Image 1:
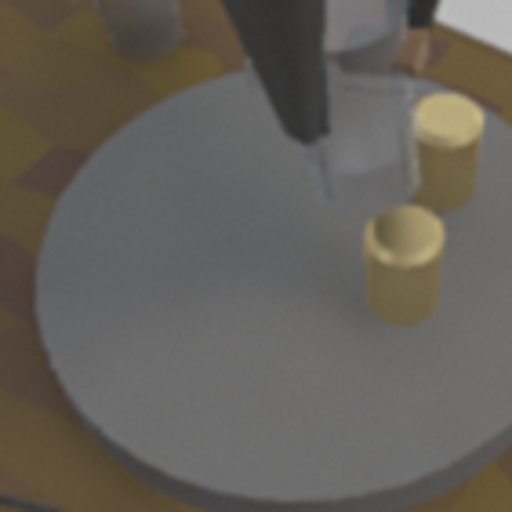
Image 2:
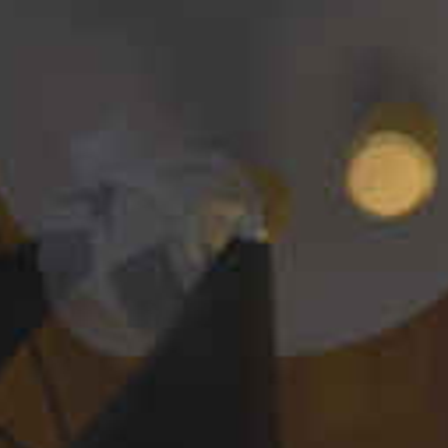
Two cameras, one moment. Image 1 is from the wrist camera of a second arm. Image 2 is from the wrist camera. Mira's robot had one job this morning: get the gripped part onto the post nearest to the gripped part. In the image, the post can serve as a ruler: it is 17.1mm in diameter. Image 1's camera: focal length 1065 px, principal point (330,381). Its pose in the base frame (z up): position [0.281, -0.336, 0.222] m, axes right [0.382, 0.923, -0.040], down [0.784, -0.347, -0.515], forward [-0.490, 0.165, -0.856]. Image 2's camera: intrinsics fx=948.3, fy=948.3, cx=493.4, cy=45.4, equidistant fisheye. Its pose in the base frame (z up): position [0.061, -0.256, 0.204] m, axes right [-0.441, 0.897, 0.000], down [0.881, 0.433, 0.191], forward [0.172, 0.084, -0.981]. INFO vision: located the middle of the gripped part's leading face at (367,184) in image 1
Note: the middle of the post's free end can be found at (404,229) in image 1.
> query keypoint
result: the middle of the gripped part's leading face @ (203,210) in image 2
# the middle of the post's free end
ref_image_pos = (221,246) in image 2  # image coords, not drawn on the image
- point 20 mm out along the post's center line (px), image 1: (406,166)
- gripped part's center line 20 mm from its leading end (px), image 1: (355,109)
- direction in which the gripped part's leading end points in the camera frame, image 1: [0.15, 0.60, 0.78]
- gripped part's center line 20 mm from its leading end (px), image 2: (169,235)
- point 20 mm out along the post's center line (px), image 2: (191,290)
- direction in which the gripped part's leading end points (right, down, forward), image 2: [-0.01, -0.04, 1.00]
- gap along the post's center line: 7.6 mm
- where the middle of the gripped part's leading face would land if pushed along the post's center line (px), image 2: (215,196)
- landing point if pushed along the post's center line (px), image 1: (367,207)

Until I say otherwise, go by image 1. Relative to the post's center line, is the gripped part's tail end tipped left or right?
left

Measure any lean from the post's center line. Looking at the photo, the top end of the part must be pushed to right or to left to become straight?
right

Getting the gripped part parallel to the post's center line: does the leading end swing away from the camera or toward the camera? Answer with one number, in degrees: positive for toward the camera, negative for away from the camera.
-6

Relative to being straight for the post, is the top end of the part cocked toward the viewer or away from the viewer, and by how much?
Away from the viewer, 6°

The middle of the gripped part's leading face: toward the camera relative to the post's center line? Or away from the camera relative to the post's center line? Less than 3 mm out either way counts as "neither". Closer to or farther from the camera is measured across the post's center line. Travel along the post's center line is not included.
away
